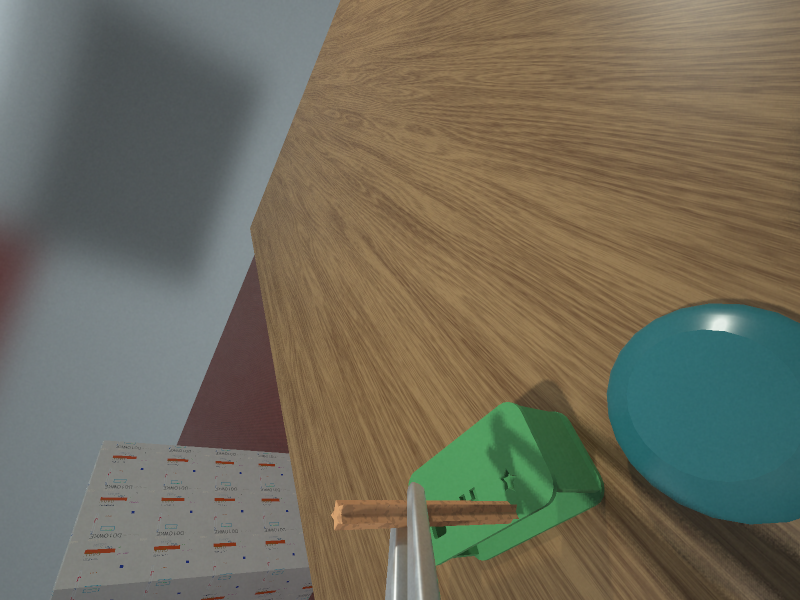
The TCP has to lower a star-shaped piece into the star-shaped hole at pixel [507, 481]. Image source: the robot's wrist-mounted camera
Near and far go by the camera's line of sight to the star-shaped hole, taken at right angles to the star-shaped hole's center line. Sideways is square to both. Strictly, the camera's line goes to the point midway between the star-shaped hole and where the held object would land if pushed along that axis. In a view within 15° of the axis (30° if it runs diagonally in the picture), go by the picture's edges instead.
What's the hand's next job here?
Roll the star-shaped piece 17° clockwise, as seen from its tail end. Move the star-shaped piece 10 mm toward the top of the picture and 3 mm to the far side. Then push it straight in.
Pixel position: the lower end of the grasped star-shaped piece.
(511, 512)
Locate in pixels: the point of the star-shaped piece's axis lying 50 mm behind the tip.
(401, 513)
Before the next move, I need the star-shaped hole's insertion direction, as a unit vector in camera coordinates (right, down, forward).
[0.81, 0.27, 0.52]
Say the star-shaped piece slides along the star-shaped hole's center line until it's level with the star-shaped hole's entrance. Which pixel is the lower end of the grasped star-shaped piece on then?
(517, 512)
